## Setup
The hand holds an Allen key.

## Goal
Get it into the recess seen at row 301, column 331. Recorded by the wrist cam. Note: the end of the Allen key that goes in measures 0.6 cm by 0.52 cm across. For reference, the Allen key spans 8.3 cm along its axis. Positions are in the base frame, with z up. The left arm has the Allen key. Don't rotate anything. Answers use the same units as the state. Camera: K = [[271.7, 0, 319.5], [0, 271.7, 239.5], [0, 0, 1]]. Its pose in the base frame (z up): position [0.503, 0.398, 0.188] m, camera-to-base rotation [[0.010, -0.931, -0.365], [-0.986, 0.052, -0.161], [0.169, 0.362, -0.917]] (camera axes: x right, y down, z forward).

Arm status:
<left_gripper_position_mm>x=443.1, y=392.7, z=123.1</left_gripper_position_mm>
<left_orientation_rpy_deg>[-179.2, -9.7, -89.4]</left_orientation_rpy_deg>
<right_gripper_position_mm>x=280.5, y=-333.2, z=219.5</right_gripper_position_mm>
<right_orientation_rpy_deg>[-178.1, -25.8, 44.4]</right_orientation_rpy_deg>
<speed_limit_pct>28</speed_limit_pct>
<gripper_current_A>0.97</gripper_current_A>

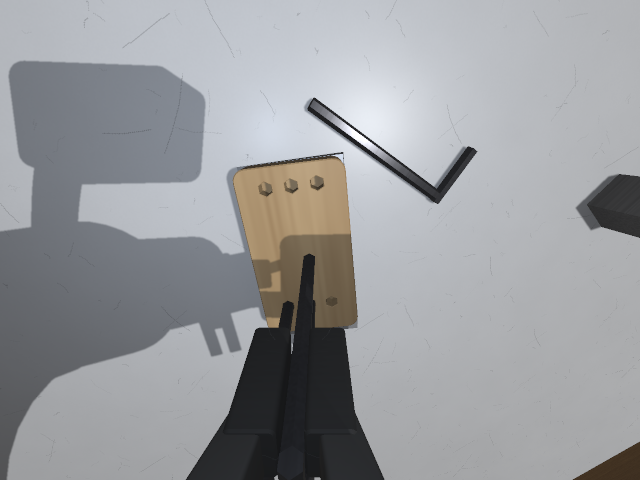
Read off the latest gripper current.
0.97 A
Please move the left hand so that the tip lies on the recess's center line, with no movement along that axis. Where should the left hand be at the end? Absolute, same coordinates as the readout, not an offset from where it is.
x=417.0, y=381.5, z=124.4
